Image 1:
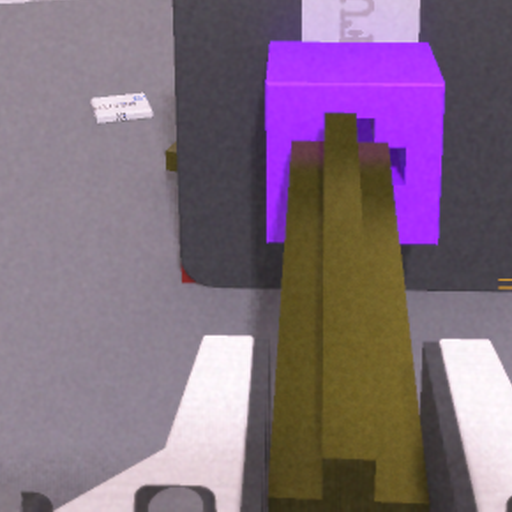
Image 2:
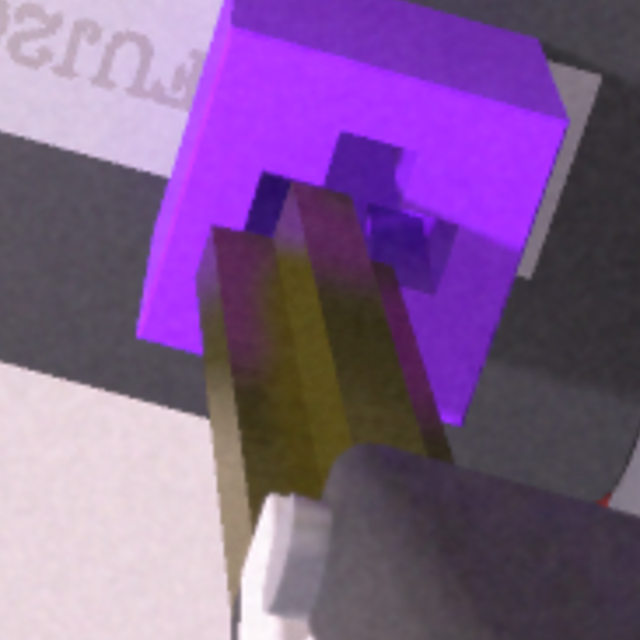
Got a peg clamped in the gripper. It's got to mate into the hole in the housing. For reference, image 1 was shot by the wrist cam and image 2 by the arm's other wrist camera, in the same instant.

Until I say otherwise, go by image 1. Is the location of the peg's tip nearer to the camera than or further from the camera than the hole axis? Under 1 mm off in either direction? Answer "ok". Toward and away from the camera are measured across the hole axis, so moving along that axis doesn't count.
nearer
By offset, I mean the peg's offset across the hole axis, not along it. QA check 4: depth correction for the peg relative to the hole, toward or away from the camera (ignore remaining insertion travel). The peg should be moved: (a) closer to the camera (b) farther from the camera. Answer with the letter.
b
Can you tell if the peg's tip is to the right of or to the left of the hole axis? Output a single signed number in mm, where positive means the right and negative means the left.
-2
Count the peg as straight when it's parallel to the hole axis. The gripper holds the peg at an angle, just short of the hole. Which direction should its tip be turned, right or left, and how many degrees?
Left, 2 degrees
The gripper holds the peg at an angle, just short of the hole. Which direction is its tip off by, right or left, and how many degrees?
Right, 2 degrees
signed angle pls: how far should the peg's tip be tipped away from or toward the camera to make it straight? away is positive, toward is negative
+6°
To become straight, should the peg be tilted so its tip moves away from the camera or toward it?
It should be tilted so its tip moves away from the camera.
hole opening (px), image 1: (353, 166)
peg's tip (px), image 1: (339, 155)
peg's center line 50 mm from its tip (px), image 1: (344, 369)
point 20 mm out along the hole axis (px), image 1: (360, 221)
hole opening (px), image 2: (349, 233)
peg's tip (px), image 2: (294, 271)
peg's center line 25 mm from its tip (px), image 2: (328, 435)
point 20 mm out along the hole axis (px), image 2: (356, 339)
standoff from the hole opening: 5 mm
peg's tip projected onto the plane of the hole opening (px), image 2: (294, 247)
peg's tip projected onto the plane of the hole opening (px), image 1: (338, 143)
